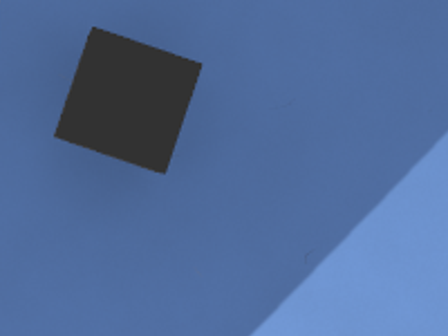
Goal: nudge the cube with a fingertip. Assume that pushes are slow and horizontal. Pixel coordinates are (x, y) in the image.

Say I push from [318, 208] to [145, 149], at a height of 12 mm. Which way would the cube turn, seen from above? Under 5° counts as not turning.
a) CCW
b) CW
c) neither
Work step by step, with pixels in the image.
In the image, it goes mostly left.
The center of mass is at [125, 101].
The push's line passes below the center of mass.
Pushing left, below the center of mass, turns it clockwise.
Answer: b
